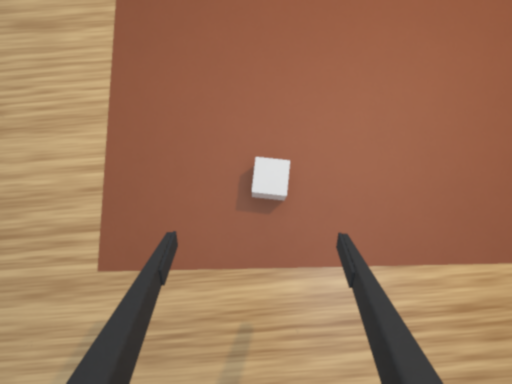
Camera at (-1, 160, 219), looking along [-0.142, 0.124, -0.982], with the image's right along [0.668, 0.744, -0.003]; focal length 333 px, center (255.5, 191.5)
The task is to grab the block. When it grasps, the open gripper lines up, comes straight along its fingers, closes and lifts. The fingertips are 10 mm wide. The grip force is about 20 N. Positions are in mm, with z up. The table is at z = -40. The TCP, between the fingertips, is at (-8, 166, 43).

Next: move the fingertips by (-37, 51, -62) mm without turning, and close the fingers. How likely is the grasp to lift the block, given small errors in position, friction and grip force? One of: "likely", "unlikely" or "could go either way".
likely

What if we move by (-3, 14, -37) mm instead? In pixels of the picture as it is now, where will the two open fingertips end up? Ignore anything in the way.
(204, 221) and (335, 223)

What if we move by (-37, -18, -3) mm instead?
(110, 210) and (264, 211)

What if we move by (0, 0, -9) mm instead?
(181, 238) and (332, 240)

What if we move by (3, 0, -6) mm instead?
(183, 243) and (338, 244)

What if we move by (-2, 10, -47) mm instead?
(202, 229) and (328, 230)

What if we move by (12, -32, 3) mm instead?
(141, 299) and (309, 301)

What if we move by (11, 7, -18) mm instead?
(206, 245) and (352, 246)

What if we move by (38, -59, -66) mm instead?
(168, 341) and (291, 343)
